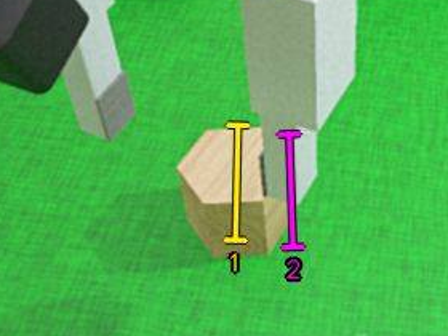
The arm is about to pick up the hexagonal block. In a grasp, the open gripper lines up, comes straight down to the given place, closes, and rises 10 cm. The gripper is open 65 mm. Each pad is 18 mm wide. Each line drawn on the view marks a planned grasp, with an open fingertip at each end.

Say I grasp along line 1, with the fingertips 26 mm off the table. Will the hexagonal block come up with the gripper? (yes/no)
yes
